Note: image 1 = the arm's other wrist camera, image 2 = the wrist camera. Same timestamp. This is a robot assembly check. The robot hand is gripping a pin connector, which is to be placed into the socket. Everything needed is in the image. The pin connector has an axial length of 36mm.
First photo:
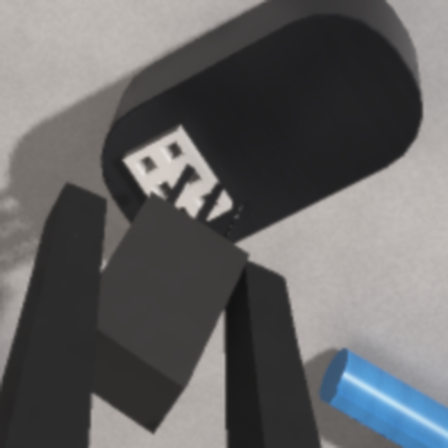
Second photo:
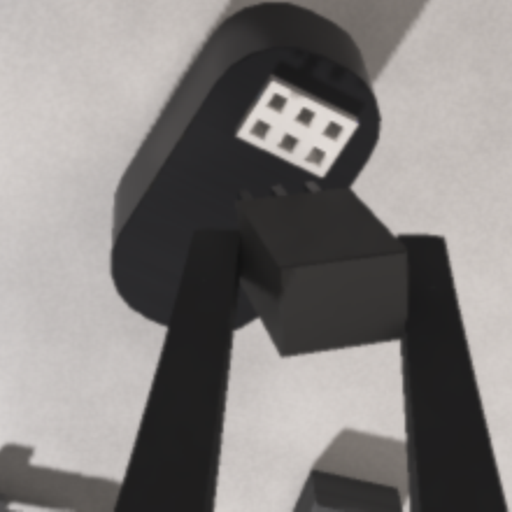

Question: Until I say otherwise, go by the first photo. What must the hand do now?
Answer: Tilt the pin connector's tail end 12° right and 12° towards the camera, pivoting on its tip. Turn it 31° clockwise, as seen from its tail end. Move the pin connector 6 mm left and 5 mm away from the camera. Then guide it straight in.

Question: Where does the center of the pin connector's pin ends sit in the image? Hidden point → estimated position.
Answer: [211, 198]

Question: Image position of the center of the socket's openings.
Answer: [176, 184]

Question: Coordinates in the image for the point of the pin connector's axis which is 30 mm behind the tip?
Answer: [133, 340]

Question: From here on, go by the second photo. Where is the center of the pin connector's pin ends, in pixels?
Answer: [276, 207]

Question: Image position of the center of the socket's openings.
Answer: [297, 129]

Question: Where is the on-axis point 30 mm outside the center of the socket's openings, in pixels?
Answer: [321, 245]

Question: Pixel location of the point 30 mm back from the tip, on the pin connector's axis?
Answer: [331, 284]

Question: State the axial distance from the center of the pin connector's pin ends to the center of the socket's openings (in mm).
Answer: 11 mm

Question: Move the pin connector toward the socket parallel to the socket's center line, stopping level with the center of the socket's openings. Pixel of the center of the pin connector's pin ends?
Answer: [270, 169]

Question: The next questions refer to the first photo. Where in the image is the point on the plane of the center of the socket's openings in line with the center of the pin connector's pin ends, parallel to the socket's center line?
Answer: [218, 163]

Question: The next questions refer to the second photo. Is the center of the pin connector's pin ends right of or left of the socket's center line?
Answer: Left
